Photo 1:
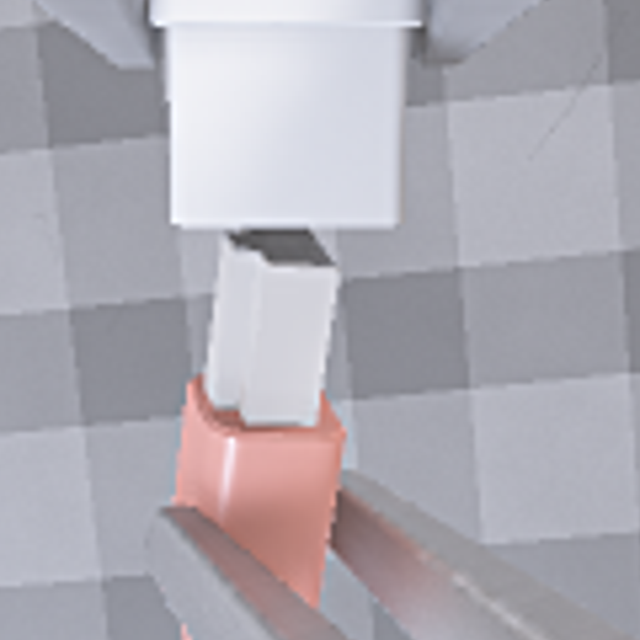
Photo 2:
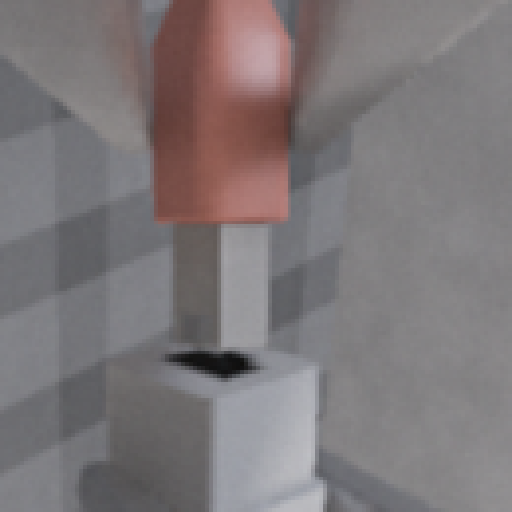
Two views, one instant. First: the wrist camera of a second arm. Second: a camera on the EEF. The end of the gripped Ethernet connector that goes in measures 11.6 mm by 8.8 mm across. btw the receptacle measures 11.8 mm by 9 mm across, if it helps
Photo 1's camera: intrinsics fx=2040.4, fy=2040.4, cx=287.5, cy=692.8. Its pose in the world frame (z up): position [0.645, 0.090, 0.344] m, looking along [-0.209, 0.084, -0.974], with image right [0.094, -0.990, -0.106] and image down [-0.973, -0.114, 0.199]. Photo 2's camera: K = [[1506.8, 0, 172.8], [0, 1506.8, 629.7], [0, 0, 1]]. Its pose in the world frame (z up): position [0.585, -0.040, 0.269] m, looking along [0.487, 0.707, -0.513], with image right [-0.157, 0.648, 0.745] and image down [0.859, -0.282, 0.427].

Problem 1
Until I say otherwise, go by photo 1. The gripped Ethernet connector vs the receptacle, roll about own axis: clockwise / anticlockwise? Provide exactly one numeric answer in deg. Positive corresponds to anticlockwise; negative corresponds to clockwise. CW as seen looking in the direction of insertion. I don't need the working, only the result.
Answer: -13.1
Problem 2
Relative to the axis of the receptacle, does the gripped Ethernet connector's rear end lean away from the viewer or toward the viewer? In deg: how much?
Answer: Away, 9.1°
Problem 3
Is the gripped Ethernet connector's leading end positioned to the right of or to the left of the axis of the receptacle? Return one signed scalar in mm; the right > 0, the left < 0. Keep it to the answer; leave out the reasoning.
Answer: +0.1
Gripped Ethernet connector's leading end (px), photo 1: x=289, y=244
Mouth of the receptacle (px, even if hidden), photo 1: x=288, y=210
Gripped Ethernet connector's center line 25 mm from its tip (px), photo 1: x=252, y=500
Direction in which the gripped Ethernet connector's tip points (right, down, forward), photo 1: [0.14, -0.87, -0.48]
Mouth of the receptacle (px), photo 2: x=211, y=363
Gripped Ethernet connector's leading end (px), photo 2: x=219, y=345
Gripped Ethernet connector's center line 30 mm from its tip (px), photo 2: x=219, y=94
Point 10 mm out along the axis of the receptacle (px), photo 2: x=212, y=286
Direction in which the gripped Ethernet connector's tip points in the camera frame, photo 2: [0.01, 0.96, 0.27]
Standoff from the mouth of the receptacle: 2.7 mm
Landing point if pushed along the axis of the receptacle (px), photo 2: x=219, y=366
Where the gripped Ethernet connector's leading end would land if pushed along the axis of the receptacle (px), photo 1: x=289, y=213
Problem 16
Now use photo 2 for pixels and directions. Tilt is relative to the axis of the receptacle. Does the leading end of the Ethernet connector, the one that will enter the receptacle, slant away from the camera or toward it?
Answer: toward
